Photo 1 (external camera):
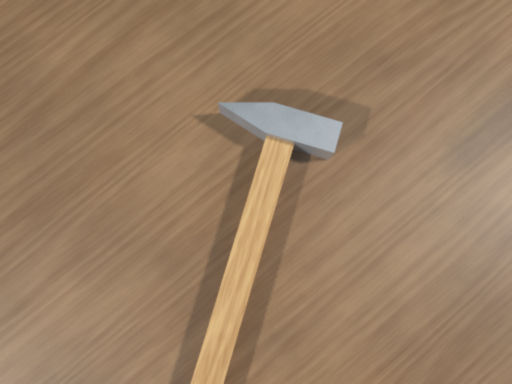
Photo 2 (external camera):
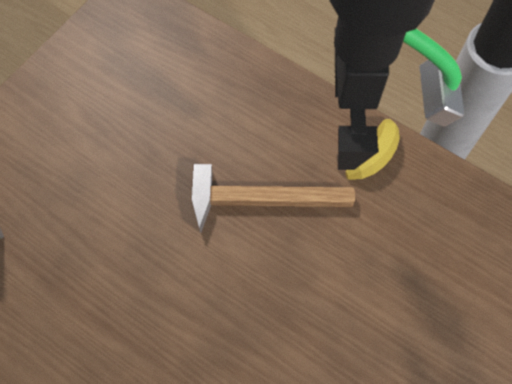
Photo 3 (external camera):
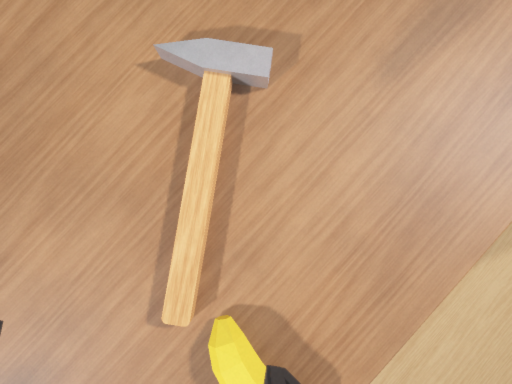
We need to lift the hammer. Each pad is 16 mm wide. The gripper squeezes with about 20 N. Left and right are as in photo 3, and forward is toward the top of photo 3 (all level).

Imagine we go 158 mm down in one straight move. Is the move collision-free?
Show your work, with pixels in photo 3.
Path of the gripper's tip: (129, 371) to (206, 278)
Height above the table: 150 mm to -7 mm
After 152 mm, a finger hits the table at (149, 282).
Answer: No
